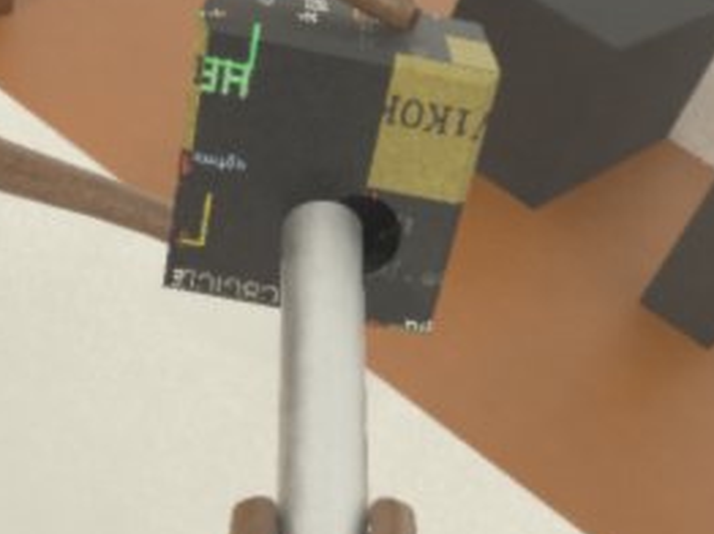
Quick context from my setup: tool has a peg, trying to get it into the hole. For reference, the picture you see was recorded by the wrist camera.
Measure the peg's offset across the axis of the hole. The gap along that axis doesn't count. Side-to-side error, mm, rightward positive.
-5.1 mm

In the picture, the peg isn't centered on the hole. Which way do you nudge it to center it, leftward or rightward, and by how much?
Rightward, 5.1 mm

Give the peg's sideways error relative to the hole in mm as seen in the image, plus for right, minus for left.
-5.1 mm

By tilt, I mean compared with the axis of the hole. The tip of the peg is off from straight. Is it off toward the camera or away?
toward

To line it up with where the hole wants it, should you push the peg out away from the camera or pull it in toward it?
Push out

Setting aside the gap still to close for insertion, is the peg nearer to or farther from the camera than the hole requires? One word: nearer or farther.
nearer
